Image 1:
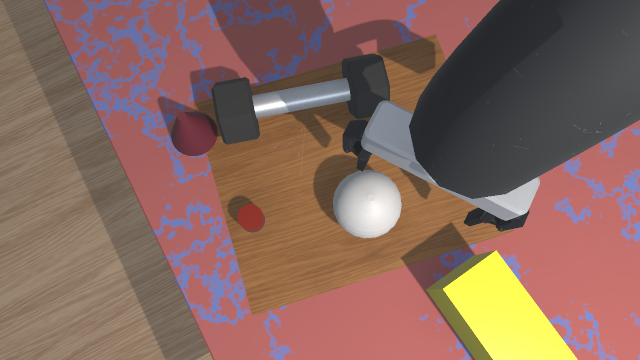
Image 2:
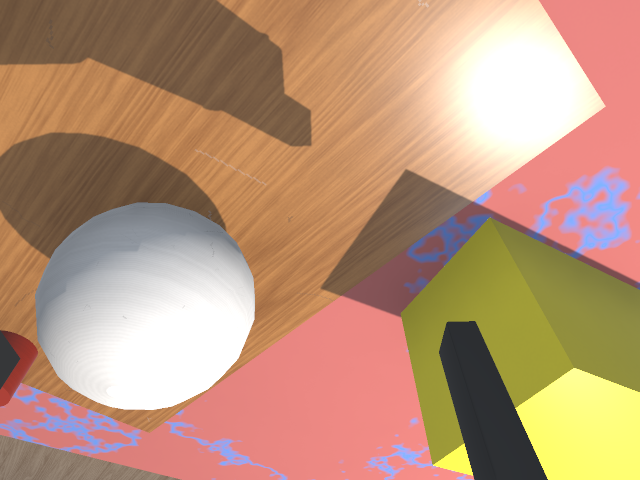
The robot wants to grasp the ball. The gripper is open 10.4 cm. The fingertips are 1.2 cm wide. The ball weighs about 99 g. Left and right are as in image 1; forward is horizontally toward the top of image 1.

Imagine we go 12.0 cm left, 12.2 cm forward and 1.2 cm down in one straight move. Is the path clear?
Yes.
